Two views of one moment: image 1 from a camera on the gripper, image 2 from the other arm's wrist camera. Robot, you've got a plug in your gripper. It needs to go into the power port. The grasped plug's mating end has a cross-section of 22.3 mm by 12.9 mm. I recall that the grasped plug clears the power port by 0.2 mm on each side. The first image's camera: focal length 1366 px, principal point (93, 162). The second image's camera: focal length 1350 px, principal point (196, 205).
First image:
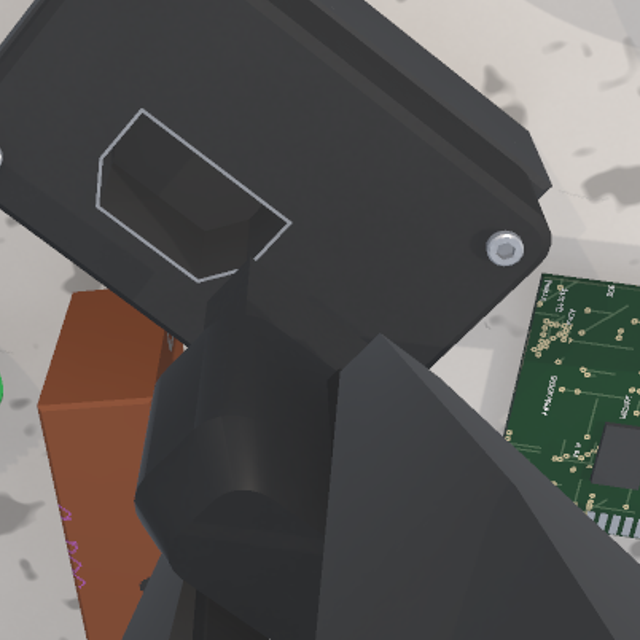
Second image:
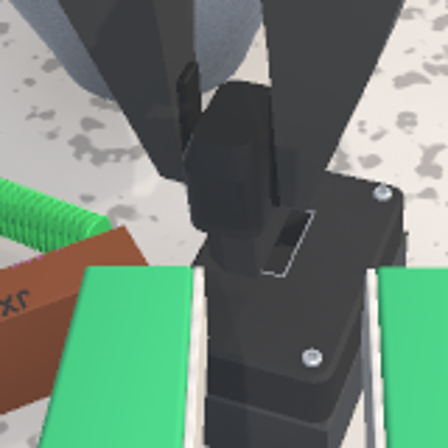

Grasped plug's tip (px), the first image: (290, 348)
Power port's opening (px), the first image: (181, 205)
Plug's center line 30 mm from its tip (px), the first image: (285, 520)
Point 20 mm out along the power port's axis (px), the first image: (168, 279)
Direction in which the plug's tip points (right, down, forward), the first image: [0.14, -0.43, 0.89]
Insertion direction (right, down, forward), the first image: [0.13, -0.38, 0.91]
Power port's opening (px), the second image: (272, 237)
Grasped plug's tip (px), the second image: (248, 239)
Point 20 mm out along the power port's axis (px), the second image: (271, 177)
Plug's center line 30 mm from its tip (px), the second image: (237, 141)
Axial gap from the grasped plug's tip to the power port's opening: 1.6 cm
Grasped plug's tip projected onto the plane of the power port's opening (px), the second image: (250, 286)
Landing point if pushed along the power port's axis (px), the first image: (290, 283)
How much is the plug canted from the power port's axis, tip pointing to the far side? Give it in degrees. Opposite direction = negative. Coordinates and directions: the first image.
-3
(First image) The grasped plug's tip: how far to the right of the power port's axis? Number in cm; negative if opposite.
1.4
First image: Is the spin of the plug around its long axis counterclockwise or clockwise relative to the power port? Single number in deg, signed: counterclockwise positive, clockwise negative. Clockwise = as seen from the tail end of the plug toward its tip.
0
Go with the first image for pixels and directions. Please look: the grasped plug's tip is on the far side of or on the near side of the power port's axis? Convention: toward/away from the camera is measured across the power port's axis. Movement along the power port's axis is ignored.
Far side
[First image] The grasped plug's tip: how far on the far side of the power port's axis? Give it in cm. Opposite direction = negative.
0.9
